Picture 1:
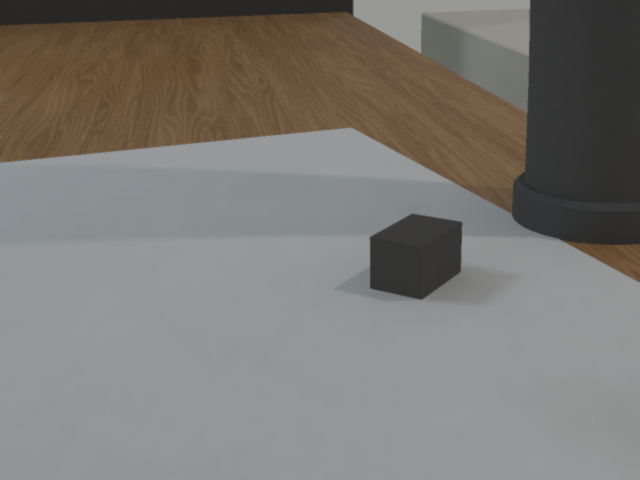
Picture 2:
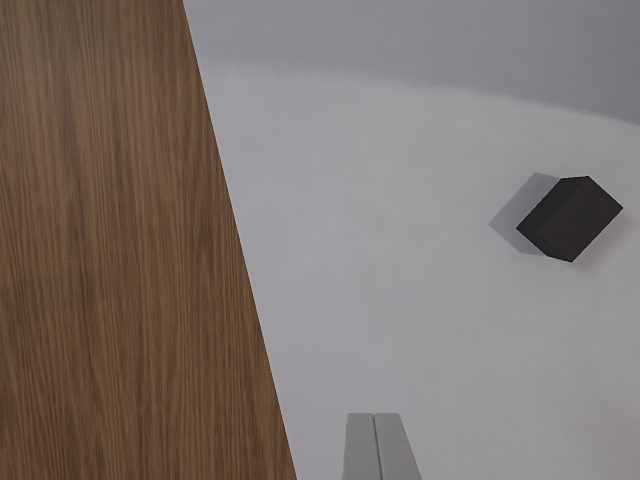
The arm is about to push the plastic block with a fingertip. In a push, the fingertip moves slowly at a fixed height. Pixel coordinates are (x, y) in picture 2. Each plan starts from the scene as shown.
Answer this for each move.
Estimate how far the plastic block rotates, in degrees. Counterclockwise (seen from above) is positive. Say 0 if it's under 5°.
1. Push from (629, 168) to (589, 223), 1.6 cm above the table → -37
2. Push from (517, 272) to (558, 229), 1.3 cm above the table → 0
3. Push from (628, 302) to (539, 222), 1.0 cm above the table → -58
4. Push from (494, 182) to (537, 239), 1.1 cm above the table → 40
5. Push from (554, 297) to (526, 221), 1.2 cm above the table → -22
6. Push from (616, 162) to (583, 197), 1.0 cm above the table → 0
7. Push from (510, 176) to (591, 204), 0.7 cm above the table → -49
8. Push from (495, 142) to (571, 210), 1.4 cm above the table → -26
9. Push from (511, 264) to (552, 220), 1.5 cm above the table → -20
